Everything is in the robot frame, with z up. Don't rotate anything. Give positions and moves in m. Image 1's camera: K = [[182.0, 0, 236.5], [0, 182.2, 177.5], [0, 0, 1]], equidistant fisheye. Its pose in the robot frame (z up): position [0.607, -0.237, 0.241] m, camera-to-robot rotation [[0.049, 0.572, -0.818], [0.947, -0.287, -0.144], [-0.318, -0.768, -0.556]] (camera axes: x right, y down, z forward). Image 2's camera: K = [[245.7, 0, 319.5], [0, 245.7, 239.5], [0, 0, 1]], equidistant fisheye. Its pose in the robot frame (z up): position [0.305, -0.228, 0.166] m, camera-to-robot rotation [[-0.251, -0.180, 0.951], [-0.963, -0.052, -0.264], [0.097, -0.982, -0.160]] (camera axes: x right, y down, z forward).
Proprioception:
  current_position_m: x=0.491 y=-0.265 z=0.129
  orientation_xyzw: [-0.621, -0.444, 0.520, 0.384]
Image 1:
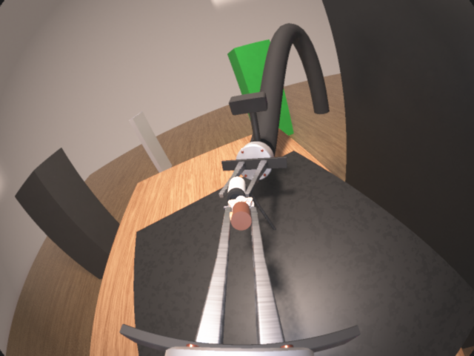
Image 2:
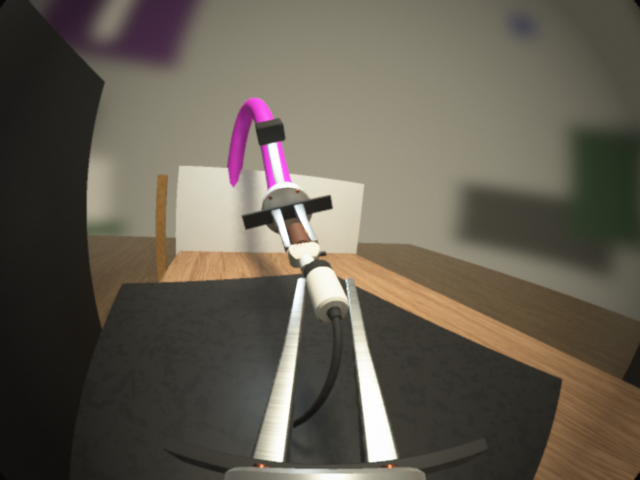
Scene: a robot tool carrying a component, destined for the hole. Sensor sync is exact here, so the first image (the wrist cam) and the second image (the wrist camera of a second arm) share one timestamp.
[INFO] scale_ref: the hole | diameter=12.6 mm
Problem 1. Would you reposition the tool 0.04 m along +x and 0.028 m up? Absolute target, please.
x=0.531 y=-0.265 z=0.157

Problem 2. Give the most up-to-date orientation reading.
[-0.621, -0.444, 0.520, 0.384]
